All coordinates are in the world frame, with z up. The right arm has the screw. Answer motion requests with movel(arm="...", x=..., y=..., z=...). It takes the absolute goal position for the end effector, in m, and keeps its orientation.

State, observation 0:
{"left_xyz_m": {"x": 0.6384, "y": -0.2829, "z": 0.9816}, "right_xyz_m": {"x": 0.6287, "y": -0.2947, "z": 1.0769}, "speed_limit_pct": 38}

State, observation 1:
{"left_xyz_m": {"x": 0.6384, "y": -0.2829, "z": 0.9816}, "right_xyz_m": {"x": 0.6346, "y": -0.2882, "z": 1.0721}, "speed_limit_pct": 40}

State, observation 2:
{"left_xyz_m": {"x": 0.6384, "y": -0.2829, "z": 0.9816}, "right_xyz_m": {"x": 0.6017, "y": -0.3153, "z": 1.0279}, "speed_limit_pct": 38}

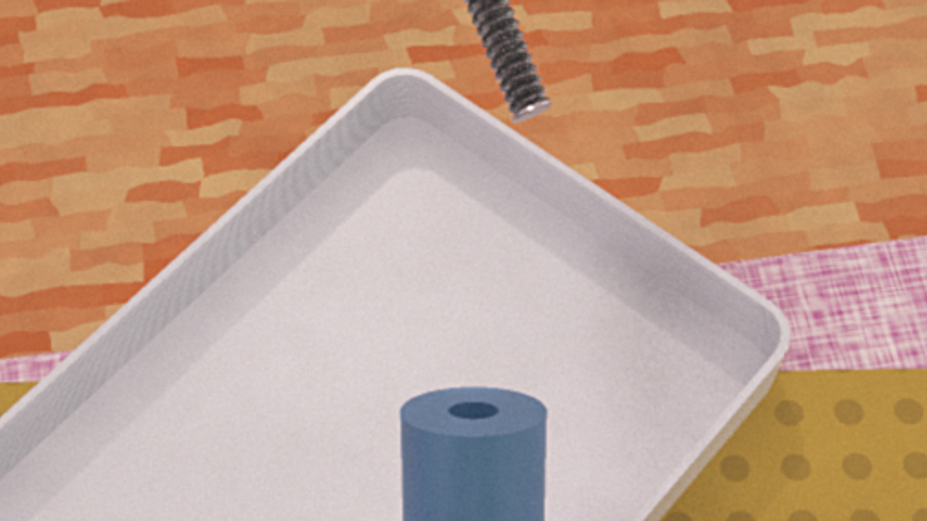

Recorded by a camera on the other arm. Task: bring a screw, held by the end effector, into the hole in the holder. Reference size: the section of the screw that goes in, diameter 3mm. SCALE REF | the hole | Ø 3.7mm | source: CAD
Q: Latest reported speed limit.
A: 38%
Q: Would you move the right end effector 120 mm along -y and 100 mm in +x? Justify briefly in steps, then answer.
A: Now at {"x": 0.6017, "y": -0.3153, "z": 1.0279}
Move by {"x": 0.1000, "y": -0.1200, "z": 0.0000}
x: 0.6017 + 0.1000 = 0.7017
y: -0.3153 - 0.1200 = -0.4353
z: 1.0279 + 0.0000 = 1.0279
Answer: movel(arm="right", x=0.7017, y=-0.4353, z=1.0279)
